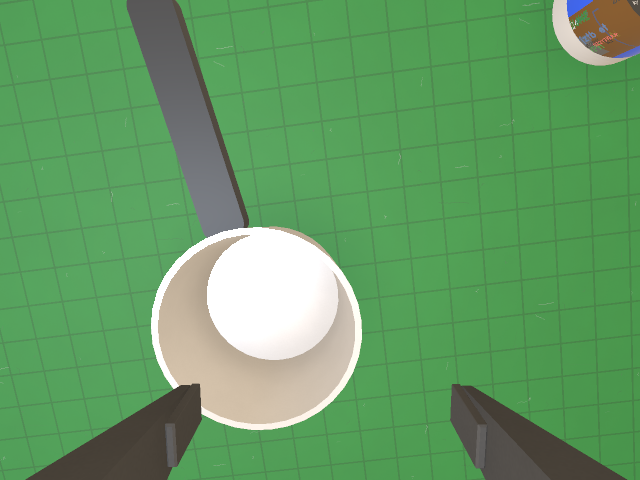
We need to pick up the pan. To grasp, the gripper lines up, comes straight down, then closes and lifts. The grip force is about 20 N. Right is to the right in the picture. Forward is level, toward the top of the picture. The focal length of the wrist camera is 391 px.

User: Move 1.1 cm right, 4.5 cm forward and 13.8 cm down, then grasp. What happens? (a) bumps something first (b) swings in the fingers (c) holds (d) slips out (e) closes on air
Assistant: a

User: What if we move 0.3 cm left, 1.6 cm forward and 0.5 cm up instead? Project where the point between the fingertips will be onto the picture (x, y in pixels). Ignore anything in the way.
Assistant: [314, 354]
